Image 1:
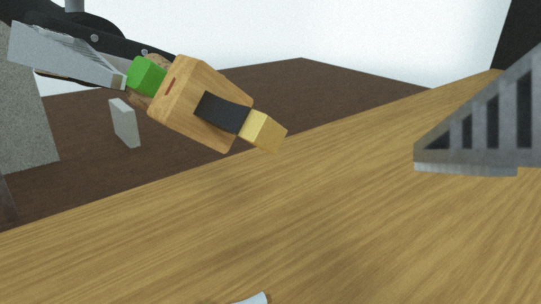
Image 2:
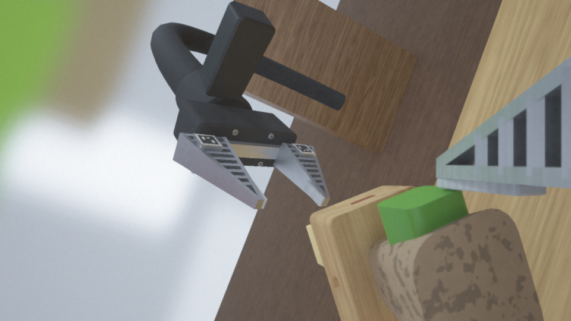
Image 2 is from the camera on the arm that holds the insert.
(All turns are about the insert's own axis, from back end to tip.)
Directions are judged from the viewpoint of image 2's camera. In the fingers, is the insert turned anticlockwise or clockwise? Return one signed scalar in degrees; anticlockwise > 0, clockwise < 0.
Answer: 17
